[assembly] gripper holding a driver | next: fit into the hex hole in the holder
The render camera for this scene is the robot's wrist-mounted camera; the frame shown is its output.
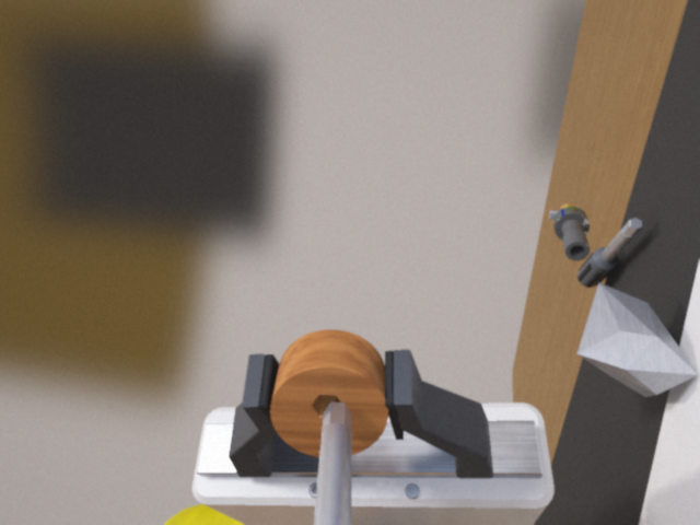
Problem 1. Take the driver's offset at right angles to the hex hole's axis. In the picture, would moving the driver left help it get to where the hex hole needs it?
Yes
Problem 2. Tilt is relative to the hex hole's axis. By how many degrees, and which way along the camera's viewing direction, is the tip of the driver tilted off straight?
11° away from the camera
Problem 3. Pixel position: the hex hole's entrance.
(327, 406)
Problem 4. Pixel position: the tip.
(337, 412)
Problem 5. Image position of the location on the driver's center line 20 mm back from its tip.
(335, 463)
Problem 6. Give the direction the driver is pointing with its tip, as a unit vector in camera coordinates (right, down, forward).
[0.00, -0.25, 0.97]
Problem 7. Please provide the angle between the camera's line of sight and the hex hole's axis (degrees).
42
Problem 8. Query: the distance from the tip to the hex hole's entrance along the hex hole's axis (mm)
2
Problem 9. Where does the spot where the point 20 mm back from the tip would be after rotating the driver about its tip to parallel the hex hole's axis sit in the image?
(334, 478)
